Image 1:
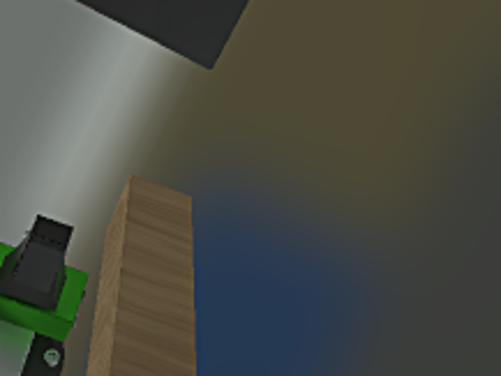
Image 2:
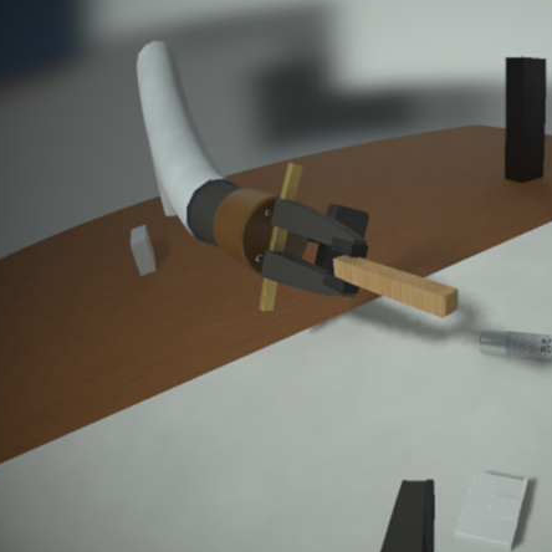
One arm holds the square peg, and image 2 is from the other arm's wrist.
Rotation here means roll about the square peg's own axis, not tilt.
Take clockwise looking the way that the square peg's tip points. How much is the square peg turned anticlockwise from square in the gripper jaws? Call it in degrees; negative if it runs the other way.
-20.5

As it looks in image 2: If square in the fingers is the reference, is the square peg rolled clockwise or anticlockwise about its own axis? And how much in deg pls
anticlockwise, 20.5°

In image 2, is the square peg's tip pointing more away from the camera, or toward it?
toward
